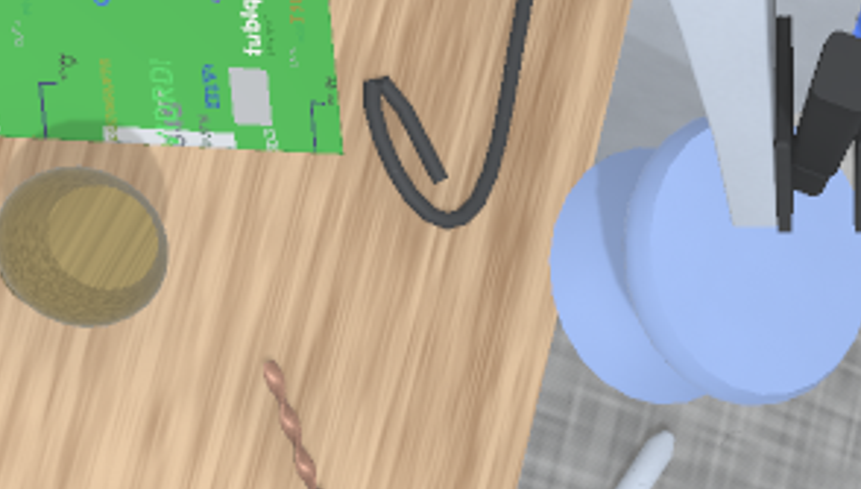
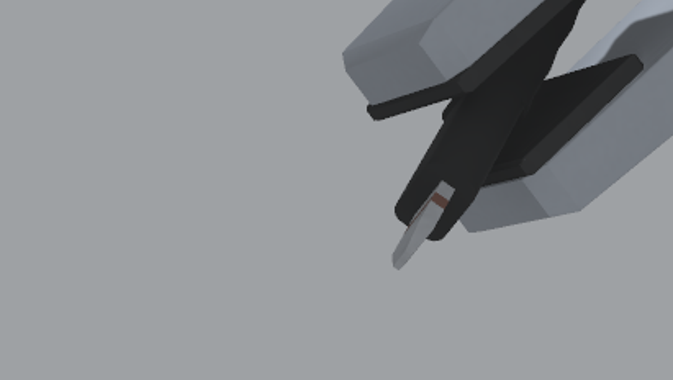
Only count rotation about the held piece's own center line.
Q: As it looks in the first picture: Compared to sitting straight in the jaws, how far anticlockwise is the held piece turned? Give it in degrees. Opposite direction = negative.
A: -18.7
